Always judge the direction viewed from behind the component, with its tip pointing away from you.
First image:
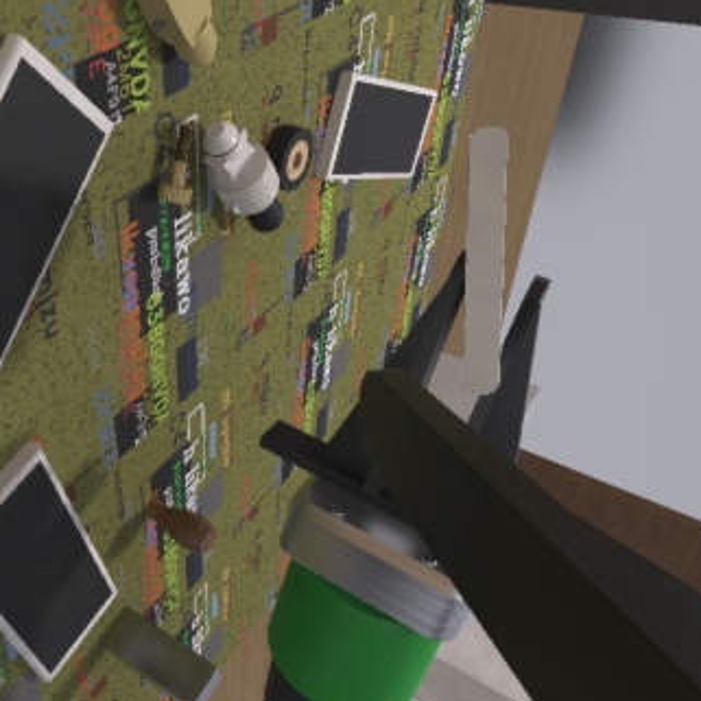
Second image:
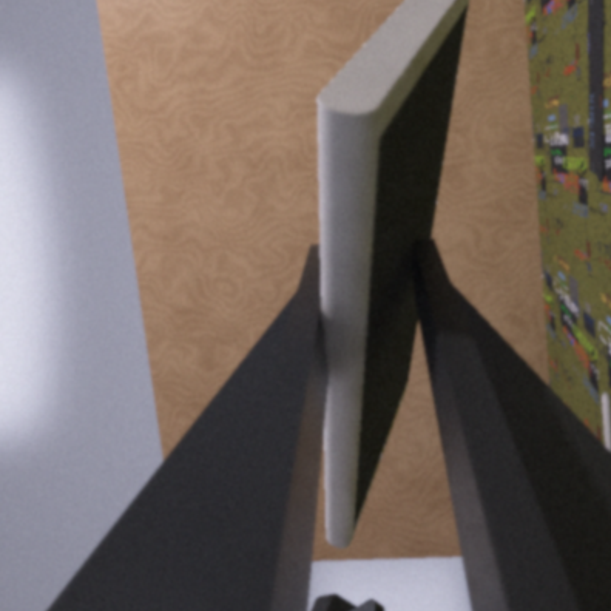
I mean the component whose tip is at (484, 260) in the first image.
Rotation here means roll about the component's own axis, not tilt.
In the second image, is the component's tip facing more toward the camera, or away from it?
away
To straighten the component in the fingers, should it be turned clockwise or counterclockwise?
counterclockwise
